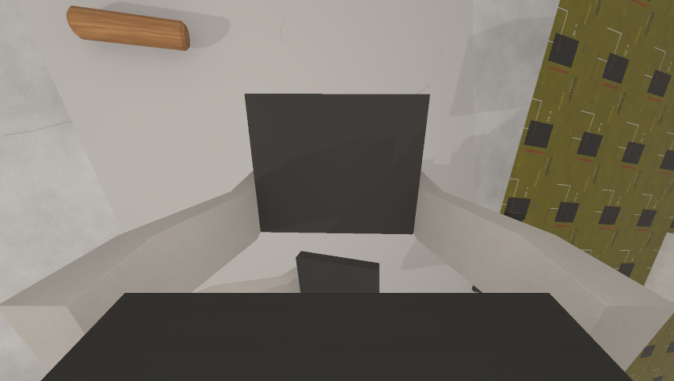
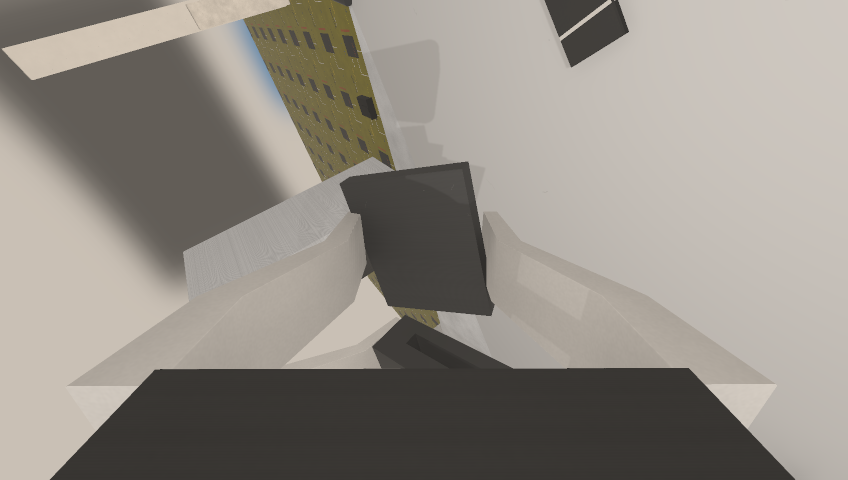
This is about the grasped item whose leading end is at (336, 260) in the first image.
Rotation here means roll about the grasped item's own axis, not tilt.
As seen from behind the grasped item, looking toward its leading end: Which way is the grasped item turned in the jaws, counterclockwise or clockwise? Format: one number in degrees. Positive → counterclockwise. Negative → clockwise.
-23
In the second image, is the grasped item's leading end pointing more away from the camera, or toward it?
away
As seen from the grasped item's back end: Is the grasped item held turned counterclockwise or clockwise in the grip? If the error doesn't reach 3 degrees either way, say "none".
clockwise
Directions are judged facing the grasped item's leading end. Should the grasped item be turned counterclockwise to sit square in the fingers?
no
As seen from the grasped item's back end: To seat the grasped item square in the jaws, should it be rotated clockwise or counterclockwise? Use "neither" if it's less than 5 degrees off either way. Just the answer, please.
counterclockwise
